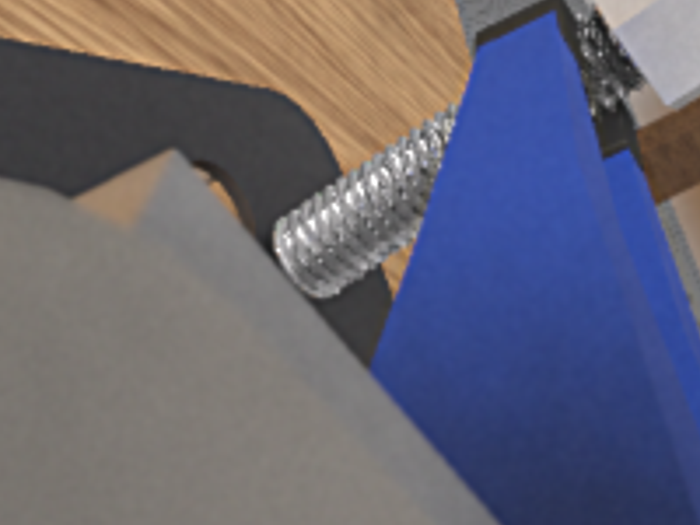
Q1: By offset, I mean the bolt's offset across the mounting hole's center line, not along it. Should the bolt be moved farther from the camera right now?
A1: No

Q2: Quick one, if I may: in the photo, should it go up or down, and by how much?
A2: Up, 14 mm

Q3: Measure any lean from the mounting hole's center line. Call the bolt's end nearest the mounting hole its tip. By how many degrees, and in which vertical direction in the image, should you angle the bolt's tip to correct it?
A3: 5.3° up

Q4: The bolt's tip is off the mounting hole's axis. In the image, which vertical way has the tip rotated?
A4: Down
